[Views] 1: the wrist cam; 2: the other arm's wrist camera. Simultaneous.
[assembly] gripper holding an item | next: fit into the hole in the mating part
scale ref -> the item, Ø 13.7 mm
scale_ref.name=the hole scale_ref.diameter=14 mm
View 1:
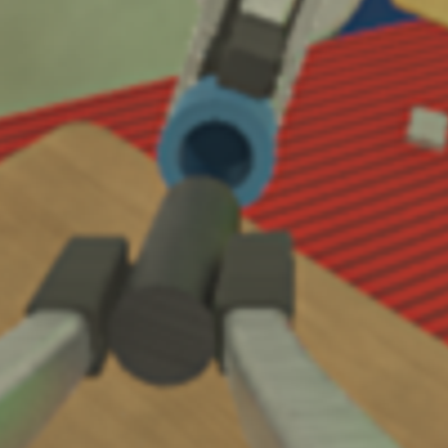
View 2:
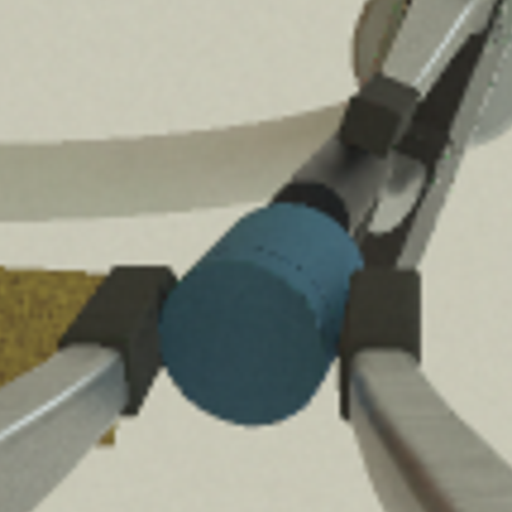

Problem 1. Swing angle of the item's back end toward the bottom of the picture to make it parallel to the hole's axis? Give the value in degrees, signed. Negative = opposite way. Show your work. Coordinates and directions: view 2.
Tip at (307, 222)
30 mm back along its center line: (344, 176)
If it were straight, that would be at (347, 174)
The difference has a component of 2.3 px toward the bottom of the picture
At about 5.4 px/mm, that's 2.3 / 5.4 = 0.4 mm
Its back end leans asin(0.4 / 30) = 1° that way, so its tip points toward the top of the picture
=> -1
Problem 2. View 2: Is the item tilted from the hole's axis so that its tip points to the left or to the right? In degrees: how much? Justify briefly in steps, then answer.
Tip at (307, 222)
30 mm back along its center line: (344, 176)
If it were straight, that would be at (347, 174)
The difference has a component of 2.8 px to the left
At about 5.41 px/mm, that's 2.8 / 5.41 = 0.5 mm
Its back end leans asin(0.5 / 30) = 1° that way, so its tip points to the right
=> right, 1°
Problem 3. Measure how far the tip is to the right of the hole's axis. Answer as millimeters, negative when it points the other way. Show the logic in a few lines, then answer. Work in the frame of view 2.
Tip at (307, 222), hole at (290, 278)
Gap along the axis ≈ 24.3 mm
Pushed straight in, it lands at (265, 274)
Its miss has a component of 24.8 px to the left
Scale that way ≈ 7.02 px/mm
Offset = 24.8 / 7.02 = 3.5 mm
=> -3.5
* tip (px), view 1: (200, 217)
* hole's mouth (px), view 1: (215, 157)
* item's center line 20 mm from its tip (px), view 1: (186, 261)
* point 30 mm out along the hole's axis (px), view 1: (201, 207)
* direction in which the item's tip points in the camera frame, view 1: [-0.01, -0.25, 0.97]
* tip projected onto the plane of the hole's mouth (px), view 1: (211, 175)
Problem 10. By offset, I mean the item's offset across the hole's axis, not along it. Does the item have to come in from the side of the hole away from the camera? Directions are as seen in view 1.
Yes
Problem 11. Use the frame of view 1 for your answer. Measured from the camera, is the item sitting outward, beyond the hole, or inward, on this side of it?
Outward
